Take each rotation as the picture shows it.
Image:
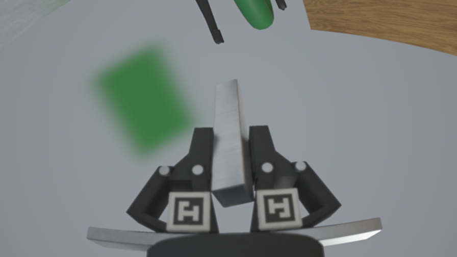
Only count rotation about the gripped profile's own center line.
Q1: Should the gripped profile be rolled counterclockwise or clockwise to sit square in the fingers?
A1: clockwise

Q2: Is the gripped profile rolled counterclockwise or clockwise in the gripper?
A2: counterclockwise
